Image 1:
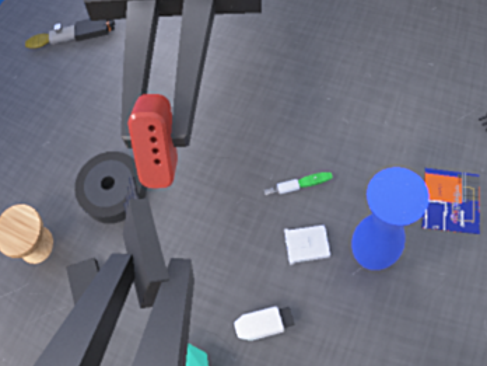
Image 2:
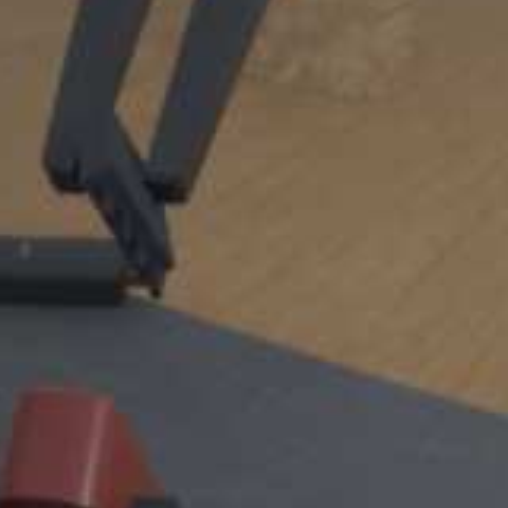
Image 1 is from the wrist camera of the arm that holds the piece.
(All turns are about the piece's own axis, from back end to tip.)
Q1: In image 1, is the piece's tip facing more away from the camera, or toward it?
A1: away
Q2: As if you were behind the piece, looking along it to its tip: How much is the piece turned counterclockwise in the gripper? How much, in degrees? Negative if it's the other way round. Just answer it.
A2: -23.8
